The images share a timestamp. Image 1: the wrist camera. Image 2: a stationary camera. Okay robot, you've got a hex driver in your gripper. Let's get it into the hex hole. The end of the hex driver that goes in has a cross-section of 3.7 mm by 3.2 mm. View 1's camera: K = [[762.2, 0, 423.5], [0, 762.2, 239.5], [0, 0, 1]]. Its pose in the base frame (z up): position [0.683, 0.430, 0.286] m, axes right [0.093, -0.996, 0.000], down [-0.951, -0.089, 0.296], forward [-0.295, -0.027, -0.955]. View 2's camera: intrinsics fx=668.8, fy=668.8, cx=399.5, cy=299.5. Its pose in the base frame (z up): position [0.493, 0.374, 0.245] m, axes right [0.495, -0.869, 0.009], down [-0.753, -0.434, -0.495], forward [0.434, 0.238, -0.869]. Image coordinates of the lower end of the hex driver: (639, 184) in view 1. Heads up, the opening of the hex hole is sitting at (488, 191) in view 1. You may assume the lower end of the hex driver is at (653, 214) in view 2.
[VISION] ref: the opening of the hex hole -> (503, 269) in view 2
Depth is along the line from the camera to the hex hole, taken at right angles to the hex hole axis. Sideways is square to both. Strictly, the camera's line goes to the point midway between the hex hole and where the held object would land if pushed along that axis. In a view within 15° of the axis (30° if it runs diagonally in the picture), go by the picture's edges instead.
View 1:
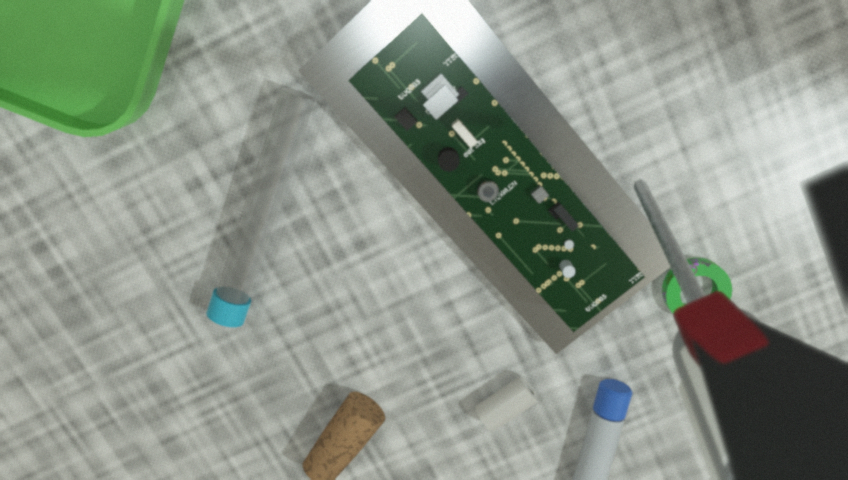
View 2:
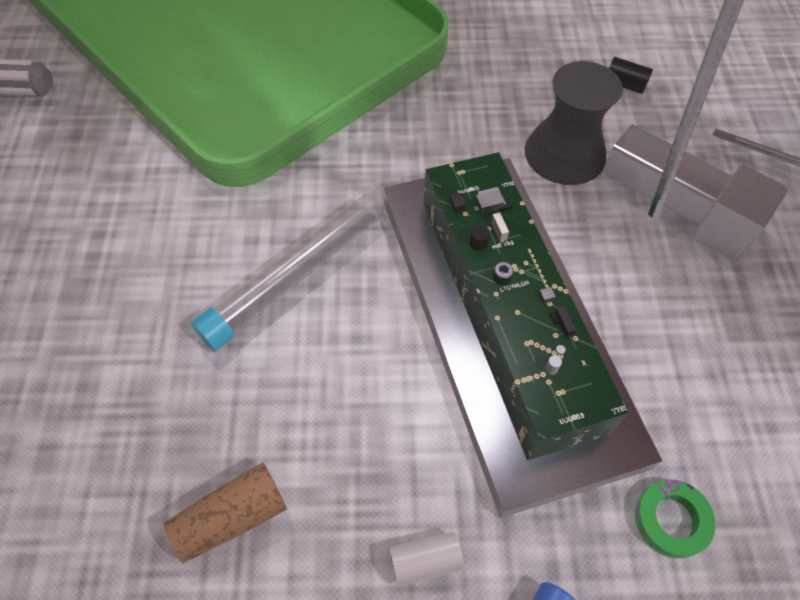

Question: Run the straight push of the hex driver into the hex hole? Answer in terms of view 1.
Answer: No. Swing the hex driver's rear end 5.8 degrees right and 5.6 degrees toward the top of the picture, pivoting on its leading end. Twist it 14.9 degrees counterclockwise, as seen from its rear end. Shift the hex driver 3.9 cm left and 1.2 cm toward the bottom of the picture. Then guide it straight in.
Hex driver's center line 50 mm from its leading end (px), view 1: (676, 258)
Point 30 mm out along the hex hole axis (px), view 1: (496, 215)
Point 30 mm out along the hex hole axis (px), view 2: (517, 219)
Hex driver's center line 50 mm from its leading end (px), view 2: (697, 97)
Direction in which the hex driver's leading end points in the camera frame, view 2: [0.12, 0.45, 0.88]
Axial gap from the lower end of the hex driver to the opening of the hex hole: 4.0 cm
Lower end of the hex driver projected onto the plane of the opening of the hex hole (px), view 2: (615, 282)
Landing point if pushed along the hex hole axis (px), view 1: (606, 157)

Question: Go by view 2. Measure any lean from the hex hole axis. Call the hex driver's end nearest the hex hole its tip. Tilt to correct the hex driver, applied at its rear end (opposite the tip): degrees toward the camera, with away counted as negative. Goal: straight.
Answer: -5.7°

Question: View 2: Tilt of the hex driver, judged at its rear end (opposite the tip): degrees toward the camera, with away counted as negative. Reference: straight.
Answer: 5.7°
